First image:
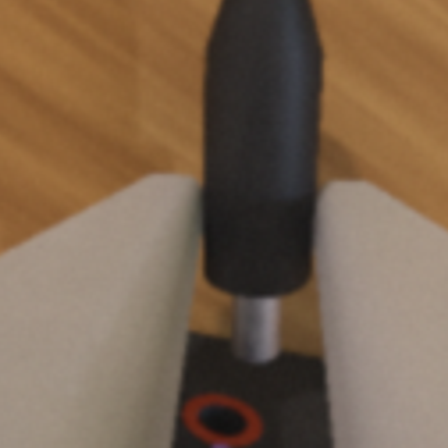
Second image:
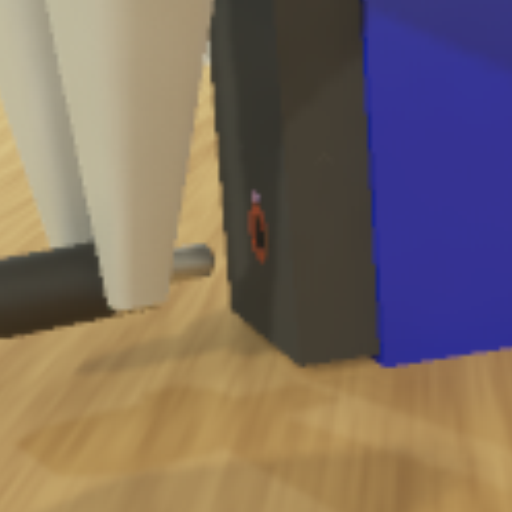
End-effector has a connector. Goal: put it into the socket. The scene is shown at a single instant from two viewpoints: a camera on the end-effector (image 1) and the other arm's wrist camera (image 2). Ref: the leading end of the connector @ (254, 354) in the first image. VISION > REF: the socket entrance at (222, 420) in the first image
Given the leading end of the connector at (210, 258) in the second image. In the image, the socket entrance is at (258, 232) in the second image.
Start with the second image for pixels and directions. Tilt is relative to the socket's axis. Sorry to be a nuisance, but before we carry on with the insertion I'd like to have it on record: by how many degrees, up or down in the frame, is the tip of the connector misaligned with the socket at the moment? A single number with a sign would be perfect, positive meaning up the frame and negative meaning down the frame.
+3°
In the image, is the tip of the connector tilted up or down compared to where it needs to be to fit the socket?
up
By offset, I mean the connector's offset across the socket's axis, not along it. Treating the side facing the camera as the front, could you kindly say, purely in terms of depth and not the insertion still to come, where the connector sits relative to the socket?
Behind it
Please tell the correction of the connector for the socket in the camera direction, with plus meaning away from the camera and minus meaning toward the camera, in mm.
-2.7 mm
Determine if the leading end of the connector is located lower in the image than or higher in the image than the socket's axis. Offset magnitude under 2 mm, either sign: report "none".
lower
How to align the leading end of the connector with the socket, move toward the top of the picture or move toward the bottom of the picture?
up
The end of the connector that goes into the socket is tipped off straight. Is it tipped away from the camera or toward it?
away
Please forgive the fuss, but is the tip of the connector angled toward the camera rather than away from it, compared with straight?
No
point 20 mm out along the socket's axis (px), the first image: (262, 277)
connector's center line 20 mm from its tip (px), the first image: (259, 196)
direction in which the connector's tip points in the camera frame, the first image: [-0.05, 0.97, 0.26]
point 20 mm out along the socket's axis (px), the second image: (136, 249)
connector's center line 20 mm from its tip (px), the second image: (94, 280)
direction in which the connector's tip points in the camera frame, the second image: [0.89, -0.20, 0.41]
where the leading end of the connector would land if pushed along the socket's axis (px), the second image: (256, 252)
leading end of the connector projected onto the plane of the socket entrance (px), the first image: (240, 405)
